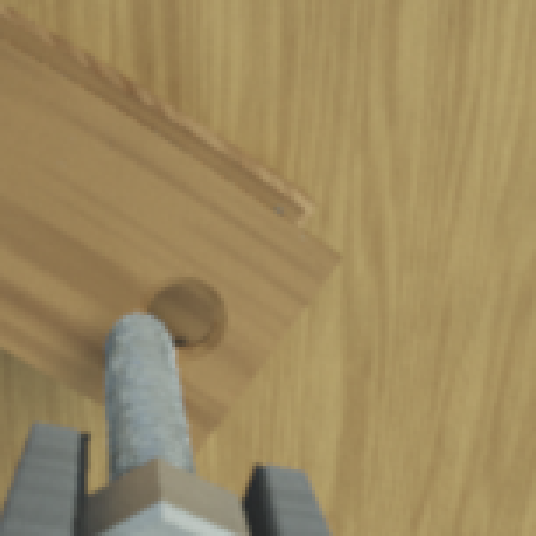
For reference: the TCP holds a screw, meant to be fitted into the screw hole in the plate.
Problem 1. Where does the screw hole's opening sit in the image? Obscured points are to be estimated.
[181, 319]
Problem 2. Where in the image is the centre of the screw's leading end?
[138, 343]
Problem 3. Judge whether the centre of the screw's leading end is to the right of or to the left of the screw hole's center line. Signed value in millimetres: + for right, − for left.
-8.0
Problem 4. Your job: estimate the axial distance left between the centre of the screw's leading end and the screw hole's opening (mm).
8.4 mm
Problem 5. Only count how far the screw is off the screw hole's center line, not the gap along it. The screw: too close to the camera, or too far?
Too far
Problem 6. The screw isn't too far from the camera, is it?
Yes, it is.
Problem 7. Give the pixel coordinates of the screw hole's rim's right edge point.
[216, 319]
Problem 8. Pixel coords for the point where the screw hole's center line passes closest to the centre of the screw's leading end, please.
[182, 334]
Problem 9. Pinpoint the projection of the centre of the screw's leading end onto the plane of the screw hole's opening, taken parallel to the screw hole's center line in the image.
[138, 328]
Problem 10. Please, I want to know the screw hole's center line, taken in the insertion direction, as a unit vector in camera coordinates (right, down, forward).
[-0.03, -0.46, 0.89]
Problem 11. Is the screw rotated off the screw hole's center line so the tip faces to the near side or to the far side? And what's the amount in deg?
near side, 1 degree
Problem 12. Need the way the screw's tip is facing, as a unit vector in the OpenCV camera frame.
[-0.09, -0.47, 0.88]
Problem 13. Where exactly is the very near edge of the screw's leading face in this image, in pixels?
[137, 313]
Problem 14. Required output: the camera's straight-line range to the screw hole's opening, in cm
17.4 cm
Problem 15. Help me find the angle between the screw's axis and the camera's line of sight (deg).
20 degrees
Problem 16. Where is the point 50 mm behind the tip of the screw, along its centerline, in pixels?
[151, 476]
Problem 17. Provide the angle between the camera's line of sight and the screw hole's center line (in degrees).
18 degrees
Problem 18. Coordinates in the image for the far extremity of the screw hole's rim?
[181, 352]
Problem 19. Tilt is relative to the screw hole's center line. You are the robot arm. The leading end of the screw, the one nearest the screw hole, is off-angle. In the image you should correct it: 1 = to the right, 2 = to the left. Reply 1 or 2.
1
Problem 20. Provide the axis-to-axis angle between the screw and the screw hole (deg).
3 degrees
